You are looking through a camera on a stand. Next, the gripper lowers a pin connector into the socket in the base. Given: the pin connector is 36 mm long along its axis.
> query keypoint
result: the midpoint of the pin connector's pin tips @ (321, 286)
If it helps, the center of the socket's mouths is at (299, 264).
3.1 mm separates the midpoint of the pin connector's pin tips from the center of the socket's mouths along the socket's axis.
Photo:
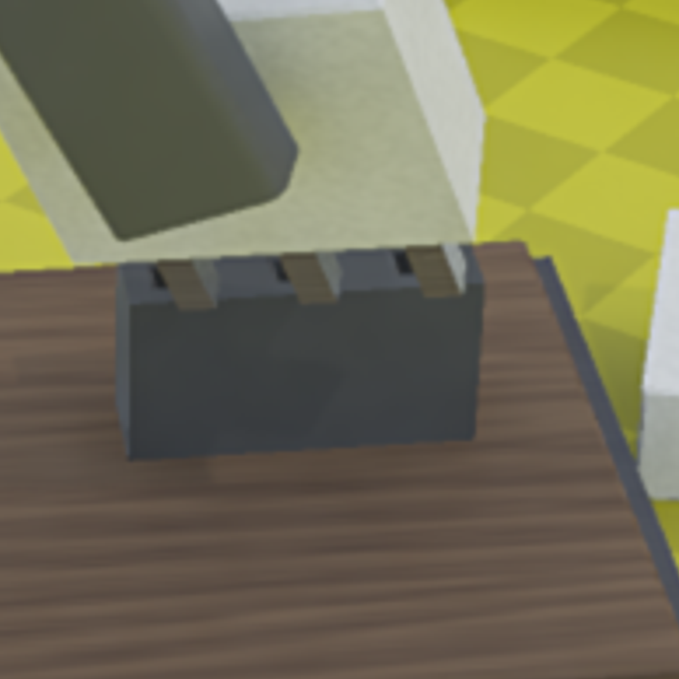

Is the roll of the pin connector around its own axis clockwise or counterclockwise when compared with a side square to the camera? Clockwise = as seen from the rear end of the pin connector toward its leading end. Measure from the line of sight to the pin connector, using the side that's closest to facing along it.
Clockwise
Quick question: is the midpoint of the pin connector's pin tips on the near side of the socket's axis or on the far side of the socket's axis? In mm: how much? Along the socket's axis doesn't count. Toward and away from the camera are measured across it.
Near side, 8 mm
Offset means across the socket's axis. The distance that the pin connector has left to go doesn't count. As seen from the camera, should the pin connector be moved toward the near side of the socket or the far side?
far
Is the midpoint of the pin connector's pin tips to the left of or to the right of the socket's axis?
Right
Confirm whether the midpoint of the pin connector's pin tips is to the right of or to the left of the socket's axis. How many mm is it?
Right, 1 mm
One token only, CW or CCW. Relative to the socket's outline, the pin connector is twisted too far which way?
CW
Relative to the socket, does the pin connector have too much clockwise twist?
Yes.
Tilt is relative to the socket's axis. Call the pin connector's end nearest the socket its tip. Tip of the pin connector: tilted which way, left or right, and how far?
15° to the right
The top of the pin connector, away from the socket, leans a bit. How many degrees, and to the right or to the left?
15° to the left
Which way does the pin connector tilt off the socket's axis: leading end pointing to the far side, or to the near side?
Far side
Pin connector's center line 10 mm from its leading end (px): (283, 203)
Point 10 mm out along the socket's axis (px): (304, 130)
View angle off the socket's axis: 59°
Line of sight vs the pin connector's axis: 34°
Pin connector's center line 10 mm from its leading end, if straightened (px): (326, 148)
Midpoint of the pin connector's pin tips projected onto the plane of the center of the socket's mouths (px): (319, 328)
